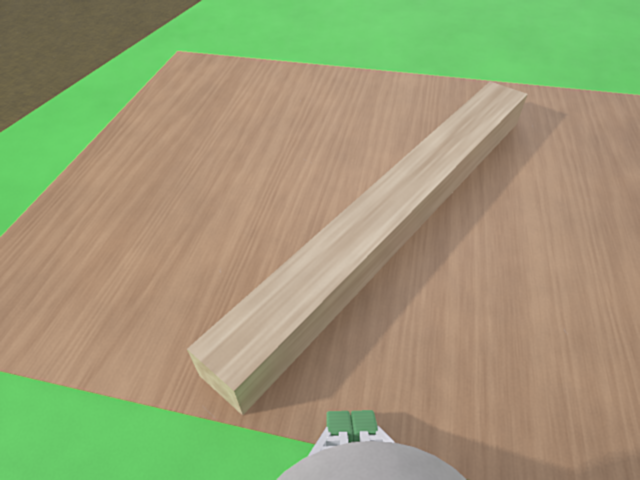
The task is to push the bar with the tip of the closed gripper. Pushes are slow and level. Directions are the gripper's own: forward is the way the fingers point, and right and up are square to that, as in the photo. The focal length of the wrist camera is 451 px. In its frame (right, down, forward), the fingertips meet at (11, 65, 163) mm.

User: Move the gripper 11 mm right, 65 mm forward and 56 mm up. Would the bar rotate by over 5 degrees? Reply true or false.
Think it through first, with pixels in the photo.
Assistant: The push goes from (350, 419) to (361, 242).
In the photo, it goes mostly up.
The center of mass is at (399, 204). Projected to the push's height, it's at (397, 212).
The push's line passes left of the center of mass.
Pushing up, left of the center of mass, turns it clockwise.
Answer: true
